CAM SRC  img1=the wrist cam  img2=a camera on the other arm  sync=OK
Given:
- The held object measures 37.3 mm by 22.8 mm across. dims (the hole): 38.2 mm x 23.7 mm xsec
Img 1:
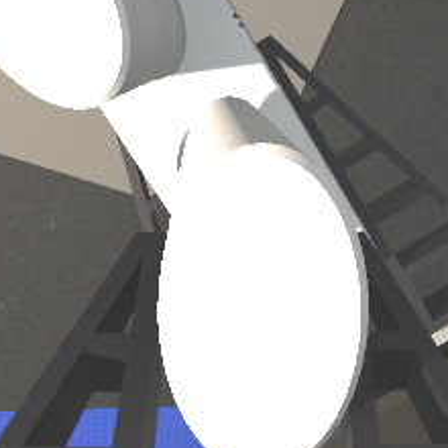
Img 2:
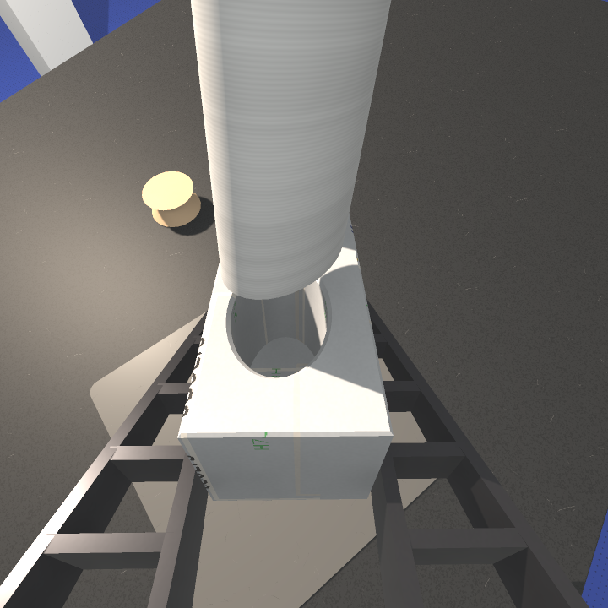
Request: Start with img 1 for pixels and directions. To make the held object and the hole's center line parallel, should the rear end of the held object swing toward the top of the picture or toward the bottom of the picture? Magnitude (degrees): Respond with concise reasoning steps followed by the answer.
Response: Leading end at [231, 177]
50 mm back along its center line: [240, 215]
If it were straight, that would be at [220, 224]
The difference has a component of 8.8 px toward the top of the picture
At about 5.51 px/mm, that's 8.8 / 5.51 = 1.6 mm
Its rear end leans asin(1.6 / 50) = 2° that way, so its leading end points toward the bottom of the picture
Answer: down, 2°
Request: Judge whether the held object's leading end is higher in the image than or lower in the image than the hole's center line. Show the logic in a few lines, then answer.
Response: Leading end at [231, 177], hole at [238, 192]
Gap along the axis ≈ 12.8 mm
Pushed straight in, it lands at [233, 168]
Its miss has a component of 24.3 px toward the top of the picture
Scale that way ≈ 3.98 px/mm
Offset = 24.3 / 3.98 = 6.1 mm
Answer: higher
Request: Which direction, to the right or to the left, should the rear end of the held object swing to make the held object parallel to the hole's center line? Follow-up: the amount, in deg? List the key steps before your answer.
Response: Leading end at [231, 177]
50 mm back along its center line: [240, 215]
If it were straight, that would be at [220, 224]
The difference has a component of 20.1 px to the right
At about 5.64 px/mm, that's 20.1 / 5.64 = 3.6 mm
Its rear end leans asin(3.6 / 50) = 4° that way, so its leading end points to the left
Answer: left, 4°
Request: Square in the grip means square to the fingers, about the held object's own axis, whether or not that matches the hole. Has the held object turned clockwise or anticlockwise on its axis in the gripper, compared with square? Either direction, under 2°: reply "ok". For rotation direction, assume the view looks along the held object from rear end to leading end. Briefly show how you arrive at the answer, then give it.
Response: Across its leading end, its midline runs from [187, 177] to [274, 176]
Square in the fingers, that would run from [187, 177] to [274, 176]
So it's rolled about 0°
Answer: ok
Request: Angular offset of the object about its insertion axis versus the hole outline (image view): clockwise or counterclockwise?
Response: clockwise
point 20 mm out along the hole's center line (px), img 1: [236, 208]
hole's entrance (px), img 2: [279, 309]
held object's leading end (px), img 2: [286, 252]
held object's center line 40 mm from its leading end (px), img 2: [299, 39]
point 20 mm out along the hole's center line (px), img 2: [275, 241]
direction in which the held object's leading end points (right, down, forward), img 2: [-0.08, 0.69, 0.72]
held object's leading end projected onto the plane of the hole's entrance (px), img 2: [288, 292]
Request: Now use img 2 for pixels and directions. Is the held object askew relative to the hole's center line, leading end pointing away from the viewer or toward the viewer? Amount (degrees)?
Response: away, 1°
